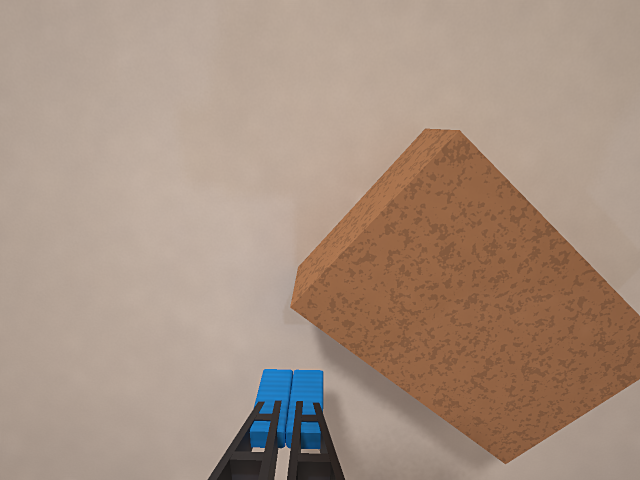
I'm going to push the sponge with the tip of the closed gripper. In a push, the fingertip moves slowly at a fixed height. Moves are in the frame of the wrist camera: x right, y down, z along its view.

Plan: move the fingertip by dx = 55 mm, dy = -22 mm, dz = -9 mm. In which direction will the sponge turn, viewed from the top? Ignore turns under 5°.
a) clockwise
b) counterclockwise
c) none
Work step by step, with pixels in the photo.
The push goes from (293, 376) to (460, 320).
In the photo, it goes mostly right.
The center of mass is at (467, 306). Projected to the push's height, it's at (473, 314).
The push's line passes through the center of mass.
Pushing right, through the center of mass, slides it with almost no turn.
Answer: c

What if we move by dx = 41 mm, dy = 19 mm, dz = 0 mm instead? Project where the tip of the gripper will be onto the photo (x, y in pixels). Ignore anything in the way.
(409, 431)
